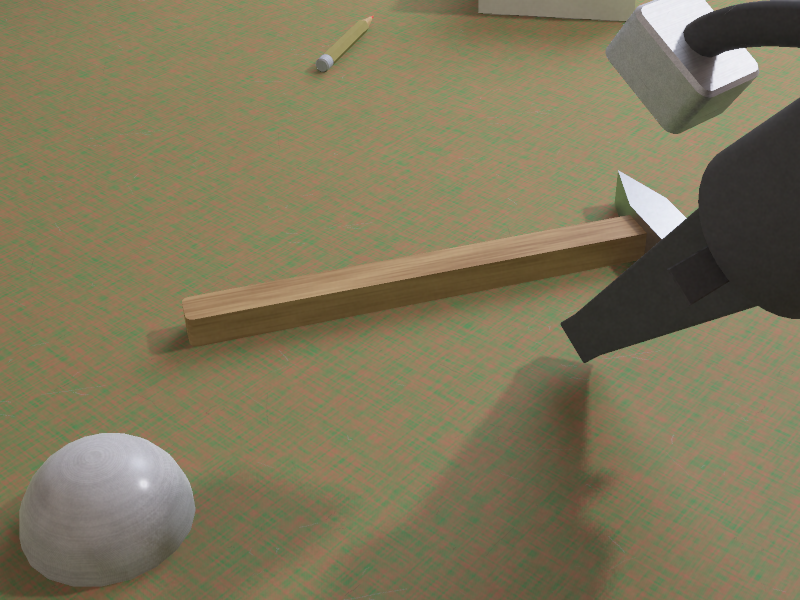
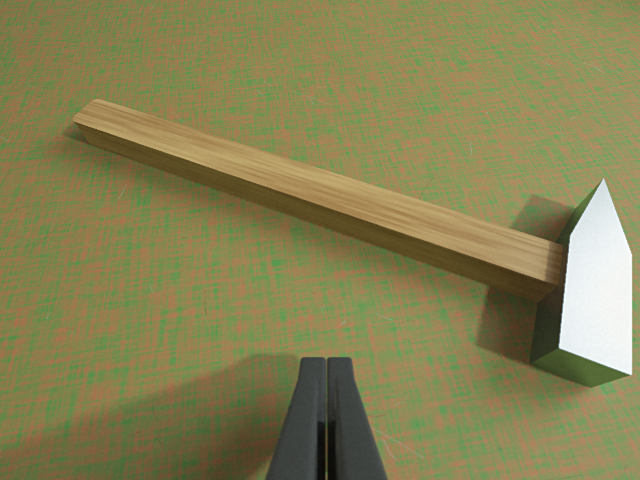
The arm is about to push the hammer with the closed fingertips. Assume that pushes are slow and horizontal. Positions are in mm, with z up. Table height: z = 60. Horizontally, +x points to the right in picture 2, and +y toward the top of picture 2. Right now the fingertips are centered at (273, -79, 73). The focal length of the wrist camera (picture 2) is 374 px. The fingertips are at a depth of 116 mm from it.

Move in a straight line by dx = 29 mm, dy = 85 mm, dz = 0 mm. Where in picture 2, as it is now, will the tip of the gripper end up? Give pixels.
(392, 178)

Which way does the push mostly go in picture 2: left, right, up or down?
up

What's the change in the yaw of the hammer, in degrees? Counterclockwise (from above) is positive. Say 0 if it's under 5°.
-24

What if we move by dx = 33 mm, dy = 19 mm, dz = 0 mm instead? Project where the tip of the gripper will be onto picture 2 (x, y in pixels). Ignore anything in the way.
(423, 328)

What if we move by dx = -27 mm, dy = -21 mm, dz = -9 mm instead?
(238, 467)
